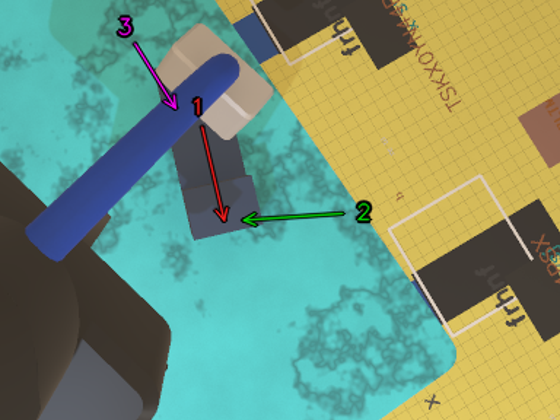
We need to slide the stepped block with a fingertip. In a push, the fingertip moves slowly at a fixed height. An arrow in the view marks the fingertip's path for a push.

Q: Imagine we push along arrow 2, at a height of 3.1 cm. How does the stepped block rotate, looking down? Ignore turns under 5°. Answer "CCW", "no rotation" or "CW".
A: CW
